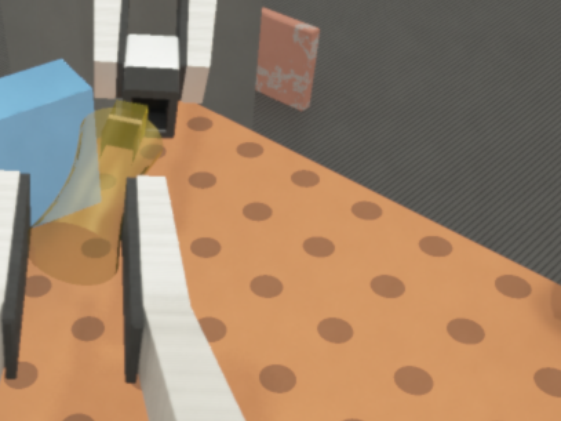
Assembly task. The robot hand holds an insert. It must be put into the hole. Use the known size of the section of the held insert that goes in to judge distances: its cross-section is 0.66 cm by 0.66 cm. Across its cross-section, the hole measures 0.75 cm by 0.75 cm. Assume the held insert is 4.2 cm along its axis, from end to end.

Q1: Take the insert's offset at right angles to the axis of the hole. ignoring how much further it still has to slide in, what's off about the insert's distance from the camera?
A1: it's too close
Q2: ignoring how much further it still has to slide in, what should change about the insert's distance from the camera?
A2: make it farther
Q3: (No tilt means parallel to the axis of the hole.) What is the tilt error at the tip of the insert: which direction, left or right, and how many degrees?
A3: Right, 12.4°
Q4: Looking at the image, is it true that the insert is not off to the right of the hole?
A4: Yes
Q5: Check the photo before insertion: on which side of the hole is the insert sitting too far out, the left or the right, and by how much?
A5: The left, 4 mm
